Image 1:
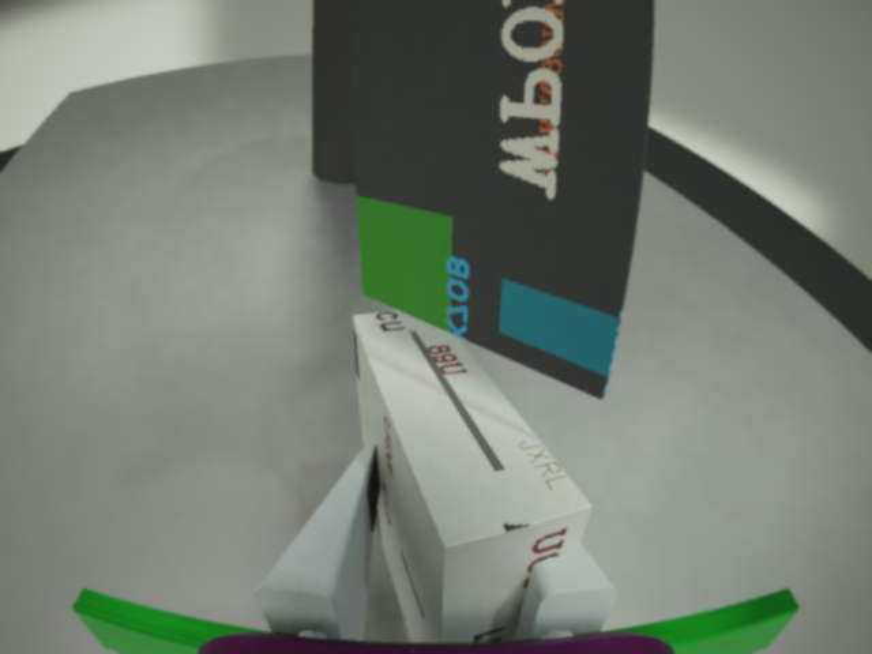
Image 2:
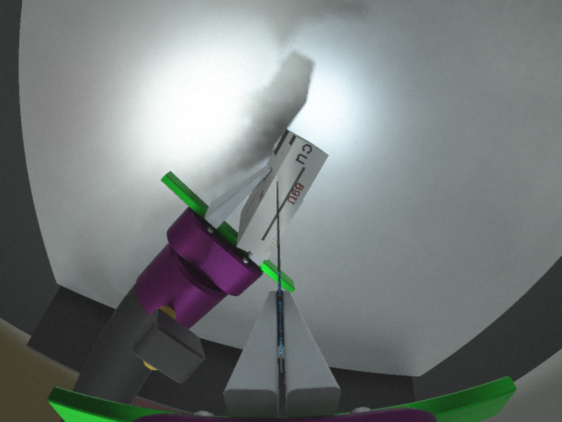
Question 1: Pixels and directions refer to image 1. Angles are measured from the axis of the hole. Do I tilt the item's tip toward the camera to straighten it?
Yes.
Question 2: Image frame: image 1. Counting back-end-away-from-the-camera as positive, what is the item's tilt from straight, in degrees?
-4 degrees
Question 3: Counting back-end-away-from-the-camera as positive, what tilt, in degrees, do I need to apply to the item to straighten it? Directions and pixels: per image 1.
4 degrees
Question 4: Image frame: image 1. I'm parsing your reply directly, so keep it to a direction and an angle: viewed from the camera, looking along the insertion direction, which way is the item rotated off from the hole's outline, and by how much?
counterclockwise 30°
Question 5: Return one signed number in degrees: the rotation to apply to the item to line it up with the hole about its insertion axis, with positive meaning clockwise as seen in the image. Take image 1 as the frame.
30
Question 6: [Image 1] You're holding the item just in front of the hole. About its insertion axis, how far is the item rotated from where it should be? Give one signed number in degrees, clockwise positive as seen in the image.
-30°
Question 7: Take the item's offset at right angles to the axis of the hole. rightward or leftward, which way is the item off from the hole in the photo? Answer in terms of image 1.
rightward
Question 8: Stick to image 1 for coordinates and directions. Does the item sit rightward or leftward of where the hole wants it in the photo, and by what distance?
Rightward, 3 mm
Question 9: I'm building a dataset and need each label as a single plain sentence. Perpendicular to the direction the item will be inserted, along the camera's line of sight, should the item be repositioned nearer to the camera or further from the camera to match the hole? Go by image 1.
It should be repositioned further from the camera.
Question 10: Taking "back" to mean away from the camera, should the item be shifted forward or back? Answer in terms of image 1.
back
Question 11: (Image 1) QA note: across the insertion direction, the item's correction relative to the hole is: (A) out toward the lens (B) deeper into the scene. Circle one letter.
B
